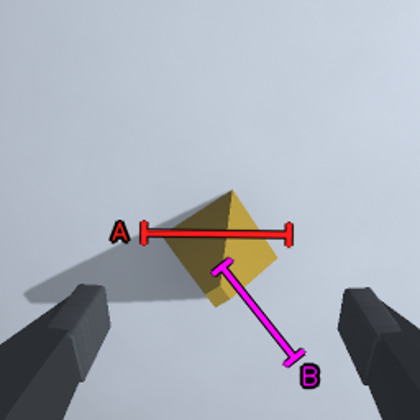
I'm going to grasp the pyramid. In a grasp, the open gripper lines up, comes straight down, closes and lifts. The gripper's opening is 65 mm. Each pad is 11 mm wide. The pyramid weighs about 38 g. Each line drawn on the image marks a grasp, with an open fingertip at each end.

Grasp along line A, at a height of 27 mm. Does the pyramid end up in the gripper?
No
